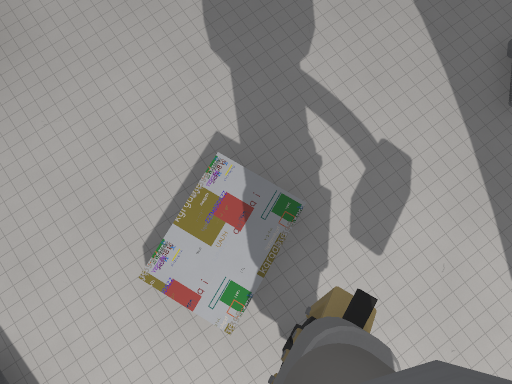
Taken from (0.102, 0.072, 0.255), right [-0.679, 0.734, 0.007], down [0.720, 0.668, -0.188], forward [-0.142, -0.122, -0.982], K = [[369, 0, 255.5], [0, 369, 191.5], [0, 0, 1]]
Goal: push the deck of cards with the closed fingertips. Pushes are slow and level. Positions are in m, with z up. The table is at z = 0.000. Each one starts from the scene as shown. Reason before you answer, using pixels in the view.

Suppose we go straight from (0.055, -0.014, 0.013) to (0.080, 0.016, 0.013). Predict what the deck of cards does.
Center of mass: (225, 240)
Path: (208, 126) to (214, 180)
Looking along the push, its line passes 0.002 m right of the center of mass.
The fingertip meets that side 52° from head-on, so it slides along it, and the force ends up left of the center of mass.
That turns it clockwise.
Answer: It slides, and turns clockwise by about 10° (seen from above).

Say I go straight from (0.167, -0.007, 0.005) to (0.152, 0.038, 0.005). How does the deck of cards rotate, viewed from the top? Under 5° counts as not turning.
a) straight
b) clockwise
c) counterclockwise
Center of mass: (225, 240)
Path: (100, 254) to (164, 284)
Looking along the push, its line passes 0.042 m right of the center of mass.
Pushing on the right turns it counterclockwise.
Answer: c

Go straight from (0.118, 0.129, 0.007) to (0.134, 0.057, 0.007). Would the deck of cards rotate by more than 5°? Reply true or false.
Center of mass: (225, 240)
Path: (302, 344) to (203, 283)
Looking along the push, its line passes 0.031 m left of the center of mass.
Pushing on the left turns it clockwise.
Answer: true

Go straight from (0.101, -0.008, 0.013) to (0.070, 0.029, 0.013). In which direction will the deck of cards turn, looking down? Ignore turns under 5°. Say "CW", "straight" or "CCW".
Center of mass: (225, 240)
Path: (166, 179) to (238, 183)
Looking along the push, its line passes 0.038 m left of the center of mass.
Pushing on the left turns it clockwise.
Answer: CW

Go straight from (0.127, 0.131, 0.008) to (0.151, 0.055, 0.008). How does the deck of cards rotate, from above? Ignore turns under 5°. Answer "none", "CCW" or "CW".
Center of mass: (225, 240)
Path: (295, 358) to (182, 302)
Looking along the push, its line passes 0.047 m left of the center of mass.
Pushing on the left turns it clockwise.
Answer: CW
